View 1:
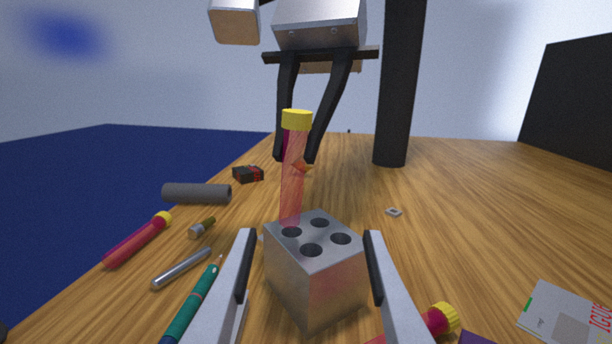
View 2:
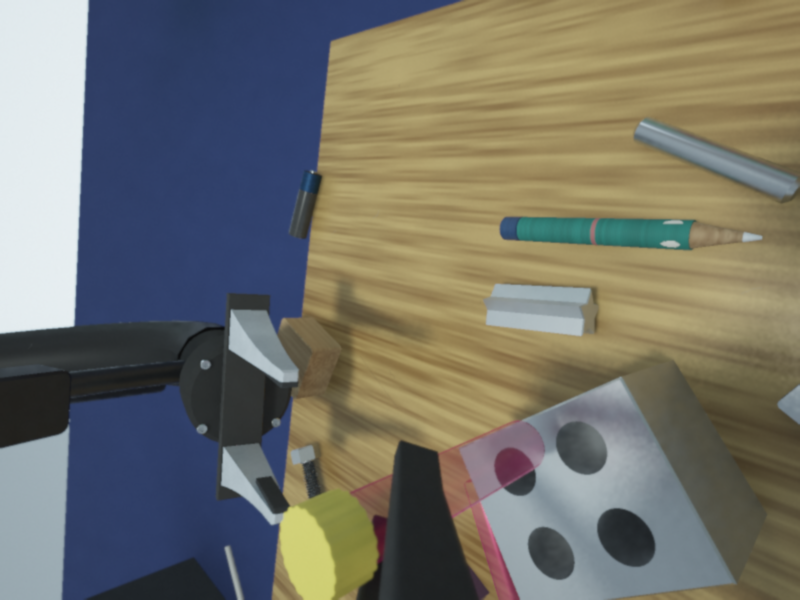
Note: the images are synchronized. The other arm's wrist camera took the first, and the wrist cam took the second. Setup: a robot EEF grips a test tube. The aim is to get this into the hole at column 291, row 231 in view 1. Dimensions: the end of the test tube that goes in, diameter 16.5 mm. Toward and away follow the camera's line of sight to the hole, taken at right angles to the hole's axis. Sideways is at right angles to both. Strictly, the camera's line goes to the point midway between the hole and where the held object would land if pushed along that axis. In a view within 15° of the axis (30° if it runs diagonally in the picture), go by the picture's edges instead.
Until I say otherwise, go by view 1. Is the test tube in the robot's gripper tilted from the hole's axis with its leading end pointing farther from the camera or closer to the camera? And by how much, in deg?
1° farther

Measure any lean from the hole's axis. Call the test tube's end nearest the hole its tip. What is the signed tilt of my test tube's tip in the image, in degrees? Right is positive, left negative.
-3°

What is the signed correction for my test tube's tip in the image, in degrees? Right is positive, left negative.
3°

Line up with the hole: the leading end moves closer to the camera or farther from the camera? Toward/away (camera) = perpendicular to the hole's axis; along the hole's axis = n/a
farther

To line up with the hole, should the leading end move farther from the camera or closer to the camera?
farther

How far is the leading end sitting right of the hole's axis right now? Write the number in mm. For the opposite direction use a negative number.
-2

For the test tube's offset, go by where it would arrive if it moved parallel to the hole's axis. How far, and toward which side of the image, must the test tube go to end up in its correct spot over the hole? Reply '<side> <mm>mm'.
right 2mm

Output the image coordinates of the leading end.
(289, 222)

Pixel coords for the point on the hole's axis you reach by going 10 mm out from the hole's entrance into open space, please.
(291, 221)

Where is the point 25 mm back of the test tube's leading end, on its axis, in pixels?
(291, 194)

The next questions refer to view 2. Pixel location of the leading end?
(523, 444)

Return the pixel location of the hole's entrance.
(580, 447)

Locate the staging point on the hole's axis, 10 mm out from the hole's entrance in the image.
(567, 454)

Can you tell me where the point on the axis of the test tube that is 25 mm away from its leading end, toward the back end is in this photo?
(479, 466)

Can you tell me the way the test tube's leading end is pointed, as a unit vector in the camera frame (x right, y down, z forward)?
[0.71, -0.06, 0.70]

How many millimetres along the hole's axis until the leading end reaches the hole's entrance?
16 mm

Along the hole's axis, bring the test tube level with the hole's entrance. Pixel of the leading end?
(546, 434)

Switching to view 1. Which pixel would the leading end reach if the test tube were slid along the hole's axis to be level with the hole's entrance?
(289, 240)
